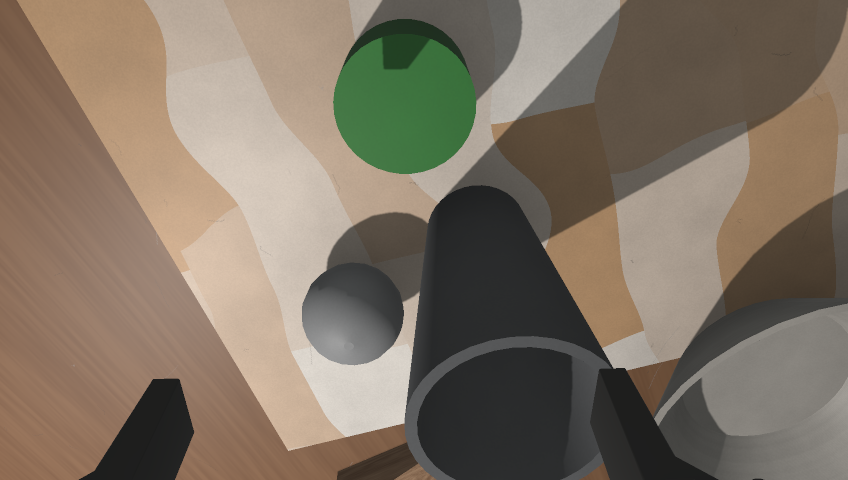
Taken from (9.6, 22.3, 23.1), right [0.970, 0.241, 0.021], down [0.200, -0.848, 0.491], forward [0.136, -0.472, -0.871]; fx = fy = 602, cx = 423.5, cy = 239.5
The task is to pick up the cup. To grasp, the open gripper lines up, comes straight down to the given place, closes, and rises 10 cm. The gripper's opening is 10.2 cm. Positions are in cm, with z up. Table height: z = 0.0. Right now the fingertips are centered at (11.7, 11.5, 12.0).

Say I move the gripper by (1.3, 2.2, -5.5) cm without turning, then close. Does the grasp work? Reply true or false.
false
